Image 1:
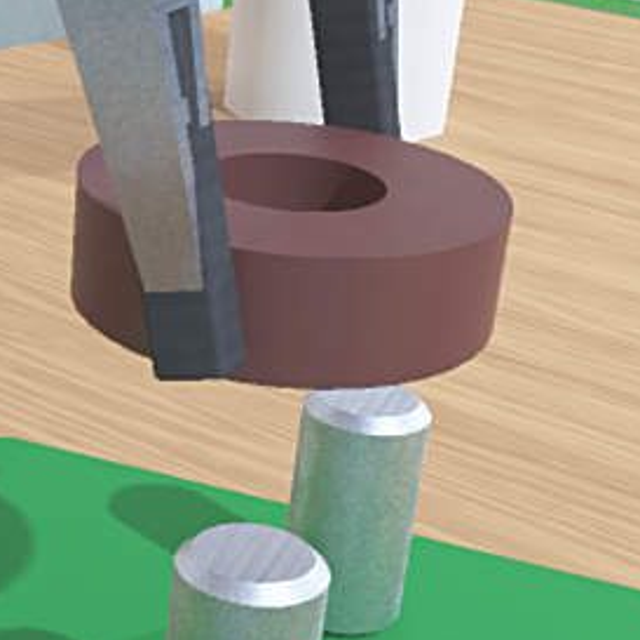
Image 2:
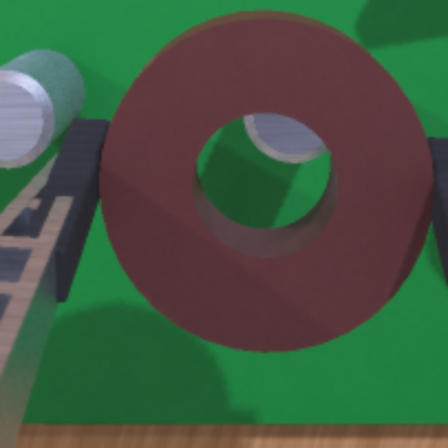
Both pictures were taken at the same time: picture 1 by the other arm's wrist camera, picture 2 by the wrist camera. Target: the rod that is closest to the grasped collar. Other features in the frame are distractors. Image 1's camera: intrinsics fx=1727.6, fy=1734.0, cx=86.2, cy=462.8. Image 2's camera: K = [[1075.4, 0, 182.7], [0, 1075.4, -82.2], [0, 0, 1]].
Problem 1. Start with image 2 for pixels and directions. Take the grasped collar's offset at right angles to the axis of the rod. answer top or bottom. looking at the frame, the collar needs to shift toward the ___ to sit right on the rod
top
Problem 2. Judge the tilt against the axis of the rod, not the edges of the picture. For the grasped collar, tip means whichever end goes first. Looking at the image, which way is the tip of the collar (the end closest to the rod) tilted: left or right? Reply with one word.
left
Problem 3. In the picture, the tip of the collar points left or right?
left
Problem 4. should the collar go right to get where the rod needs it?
yes
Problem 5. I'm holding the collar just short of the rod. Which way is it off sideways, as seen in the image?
Left.
